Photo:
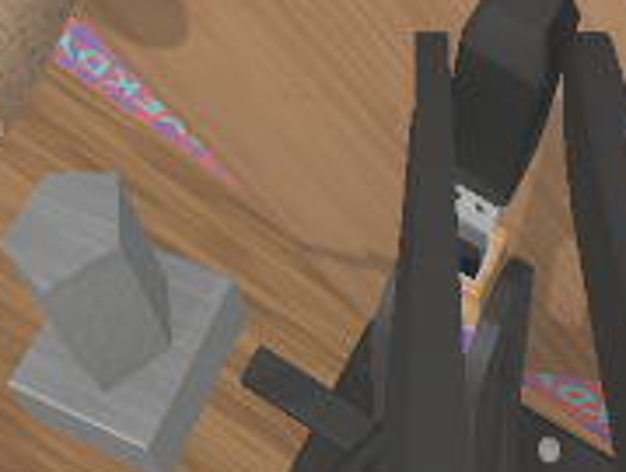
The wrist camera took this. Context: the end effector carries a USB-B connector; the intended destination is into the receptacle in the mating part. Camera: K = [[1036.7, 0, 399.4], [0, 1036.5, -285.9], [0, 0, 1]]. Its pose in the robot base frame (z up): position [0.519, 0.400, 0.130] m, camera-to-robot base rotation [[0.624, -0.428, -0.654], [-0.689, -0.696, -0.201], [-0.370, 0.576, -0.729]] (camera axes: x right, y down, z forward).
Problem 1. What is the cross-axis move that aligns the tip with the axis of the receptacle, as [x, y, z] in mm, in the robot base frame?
[-2.6, 2.8, -6.4]
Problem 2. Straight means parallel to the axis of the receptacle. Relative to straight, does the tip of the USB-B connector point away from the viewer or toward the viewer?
away
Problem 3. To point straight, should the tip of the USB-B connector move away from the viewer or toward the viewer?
toward
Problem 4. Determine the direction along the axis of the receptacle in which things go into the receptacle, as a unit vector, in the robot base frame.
[-0.73, -0.68, -0.01]
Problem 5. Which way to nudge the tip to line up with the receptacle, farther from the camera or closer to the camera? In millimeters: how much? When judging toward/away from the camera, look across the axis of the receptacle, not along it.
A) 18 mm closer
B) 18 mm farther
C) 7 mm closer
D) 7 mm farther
D
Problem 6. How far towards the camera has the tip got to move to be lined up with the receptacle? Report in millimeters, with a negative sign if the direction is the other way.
-7
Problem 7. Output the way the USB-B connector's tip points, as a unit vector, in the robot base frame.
[-0.79, -0.61, -0.02]
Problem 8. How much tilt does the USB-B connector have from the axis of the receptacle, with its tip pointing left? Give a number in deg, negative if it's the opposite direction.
5
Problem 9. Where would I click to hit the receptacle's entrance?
(460, 243)
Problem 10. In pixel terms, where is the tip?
(475, 197)
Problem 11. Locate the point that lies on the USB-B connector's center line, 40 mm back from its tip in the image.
(518, 36)
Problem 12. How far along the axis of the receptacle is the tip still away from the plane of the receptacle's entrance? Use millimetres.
29 mm
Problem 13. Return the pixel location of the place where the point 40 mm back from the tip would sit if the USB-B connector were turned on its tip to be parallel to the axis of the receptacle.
(485, 21)
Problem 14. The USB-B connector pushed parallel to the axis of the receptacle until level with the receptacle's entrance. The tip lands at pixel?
(470, 291)
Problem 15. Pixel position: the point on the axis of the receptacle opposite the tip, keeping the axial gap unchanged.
(464, 146)
